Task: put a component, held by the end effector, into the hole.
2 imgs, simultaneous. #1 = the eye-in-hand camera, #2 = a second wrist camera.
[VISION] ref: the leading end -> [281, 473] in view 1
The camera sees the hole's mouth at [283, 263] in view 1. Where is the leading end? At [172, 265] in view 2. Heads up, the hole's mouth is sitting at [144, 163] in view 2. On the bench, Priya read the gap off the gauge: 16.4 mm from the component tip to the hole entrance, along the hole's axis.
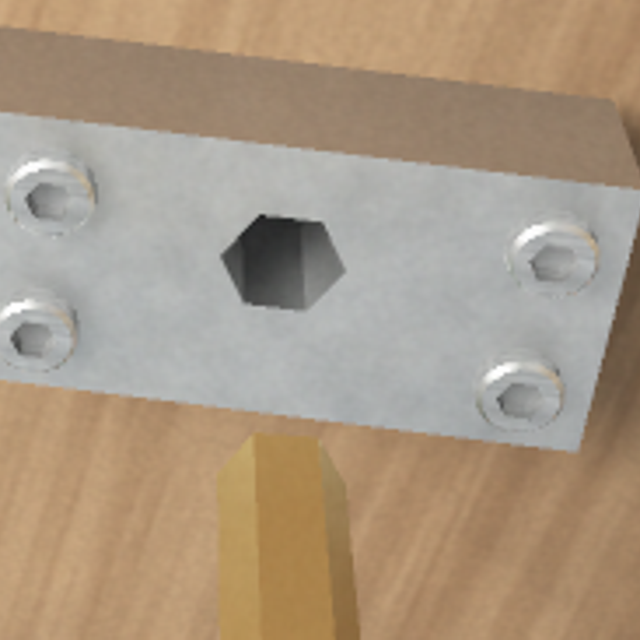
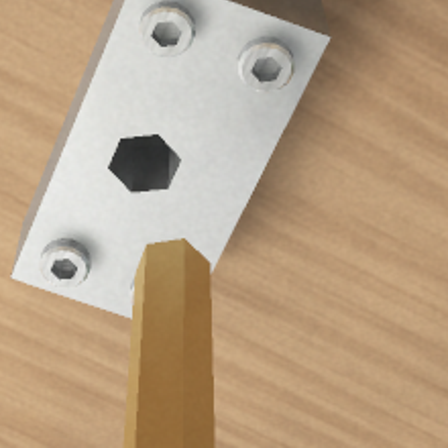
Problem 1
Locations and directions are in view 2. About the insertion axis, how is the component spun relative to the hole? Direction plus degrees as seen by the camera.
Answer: CCW 4°
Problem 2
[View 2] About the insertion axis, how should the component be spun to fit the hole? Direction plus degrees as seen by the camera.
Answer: CW 4°
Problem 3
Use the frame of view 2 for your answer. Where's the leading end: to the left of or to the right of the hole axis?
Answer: right
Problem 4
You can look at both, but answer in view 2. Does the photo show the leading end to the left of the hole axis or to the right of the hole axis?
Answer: right
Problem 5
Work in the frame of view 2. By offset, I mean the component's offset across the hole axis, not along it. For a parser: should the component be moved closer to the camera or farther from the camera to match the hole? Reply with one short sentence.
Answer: It should be moved closer to the camera.
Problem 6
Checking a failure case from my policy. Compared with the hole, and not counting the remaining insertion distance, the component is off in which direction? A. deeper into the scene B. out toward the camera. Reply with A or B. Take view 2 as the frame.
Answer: A
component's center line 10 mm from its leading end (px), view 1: [287, 595]
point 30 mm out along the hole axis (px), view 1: [305, 593]
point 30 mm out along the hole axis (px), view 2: [133, 342]
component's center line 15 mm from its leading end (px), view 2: [170, 368]
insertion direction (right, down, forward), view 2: [0.07, -0.40, 0.92]
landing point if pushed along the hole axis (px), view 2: [174, 176]
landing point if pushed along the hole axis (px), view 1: [271, 307]
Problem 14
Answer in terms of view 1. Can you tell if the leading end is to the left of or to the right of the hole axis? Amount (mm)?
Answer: left, 1.0 mm
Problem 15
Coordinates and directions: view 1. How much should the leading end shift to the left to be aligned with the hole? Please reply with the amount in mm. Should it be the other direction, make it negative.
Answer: -1.0
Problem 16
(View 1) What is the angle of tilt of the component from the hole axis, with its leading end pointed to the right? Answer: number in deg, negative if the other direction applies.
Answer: 0
